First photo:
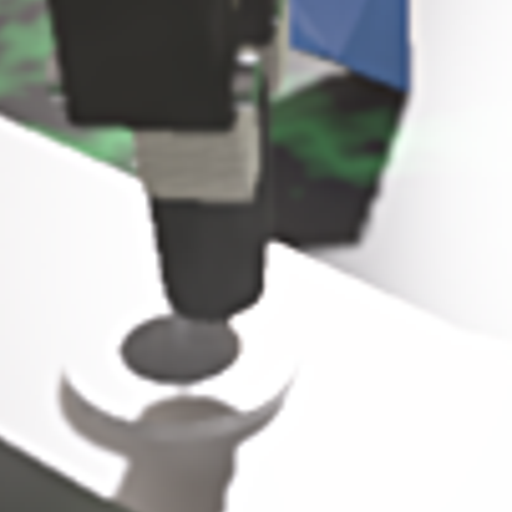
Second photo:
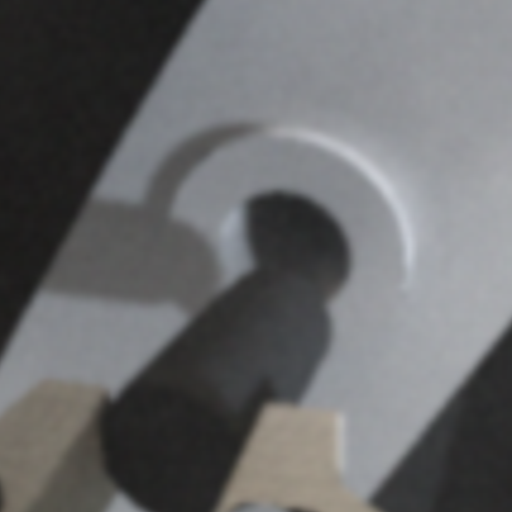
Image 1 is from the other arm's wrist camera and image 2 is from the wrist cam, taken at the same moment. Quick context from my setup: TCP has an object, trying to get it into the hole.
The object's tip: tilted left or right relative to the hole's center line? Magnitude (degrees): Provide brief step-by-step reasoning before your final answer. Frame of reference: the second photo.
Tip at (276, 321)
20 mm back along its center line: (197, 424)
If it were straight, that would be at (217, 426)
The difference has a component of 20.3 px left
At about 11.03 px/mm, that's 20.3 / 11.03 = 1.8 mm
Its tail end leans asin(1.8 / 20) = 5° that way, so its tip points right
So: right, 5 deg

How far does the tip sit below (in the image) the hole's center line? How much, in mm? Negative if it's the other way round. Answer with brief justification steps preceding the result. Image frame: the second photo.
Tip at (276, 321), hole at (285, 253)
Gap along the axis ≈ 7.7 mm
Pushed straight in, it lands at (296, 288)
Its miss has a component of 34.4 px toward the bottom of the picture
Scale that way ≈ 8.89 px/mm
Offset = 34.4 / 8.89 = 3.9 mm
So: 3.9
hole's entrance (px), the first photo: (181, 347)
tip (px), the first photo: (214, 286)
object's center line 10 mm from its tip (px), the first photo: (209, 213)
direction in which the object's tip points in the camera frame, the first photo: [0.07, 0.75, 0.66]
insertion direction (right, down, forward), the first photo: [0.05, 0.80, 0.59]
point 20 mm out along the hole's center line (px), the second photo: (228, 344)
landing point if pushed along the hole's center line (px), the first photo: (217, 344)
